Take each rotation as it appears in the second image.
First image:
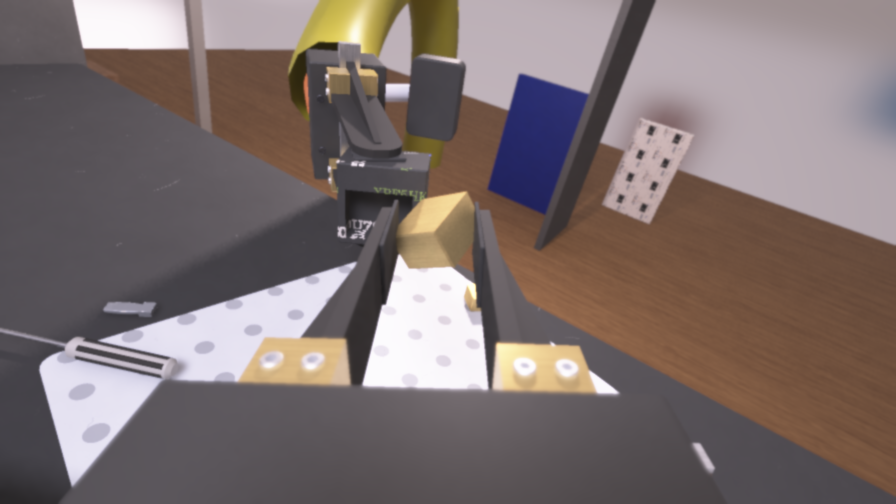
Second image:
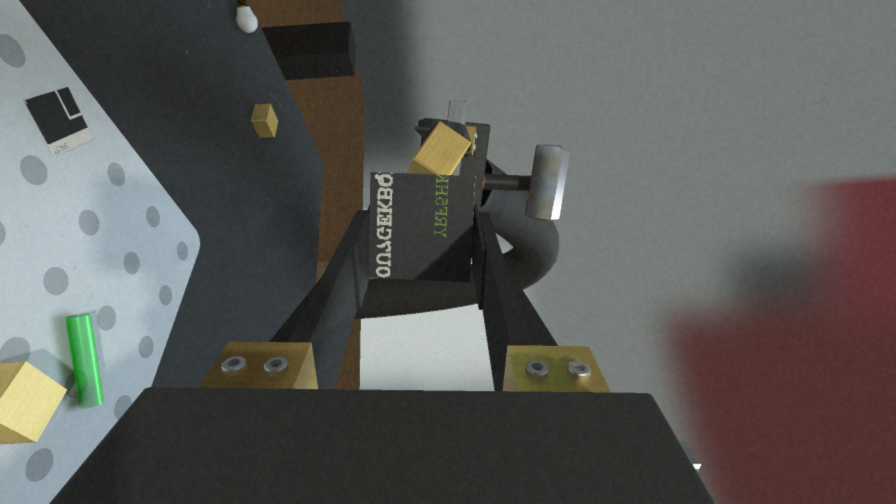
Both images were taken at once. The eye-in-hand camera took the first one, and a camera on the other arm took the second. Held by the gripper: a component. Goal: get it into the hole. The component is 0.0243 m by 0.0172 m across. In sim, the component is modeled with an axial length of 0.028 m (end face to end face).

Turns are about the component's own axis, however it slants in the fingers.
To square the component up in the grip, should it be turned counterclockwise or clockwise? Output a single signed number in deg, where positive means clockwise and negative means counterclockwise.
-30
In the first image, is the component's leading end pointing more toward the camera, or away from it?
Away
